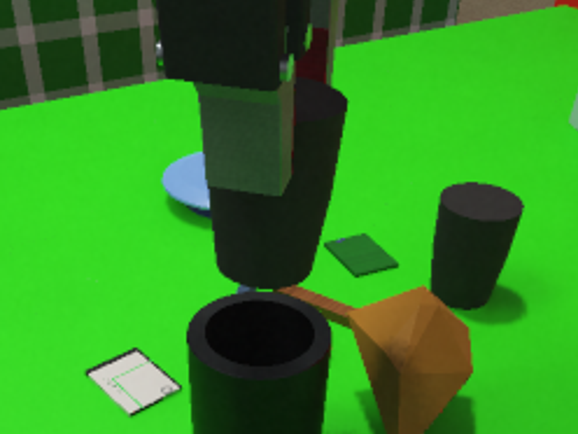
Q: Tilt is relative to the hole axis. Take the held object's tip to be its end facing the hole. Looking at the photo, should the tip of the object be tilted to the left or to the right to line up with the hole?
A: To the right.
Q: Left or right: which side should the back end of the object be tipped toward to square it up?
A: Left
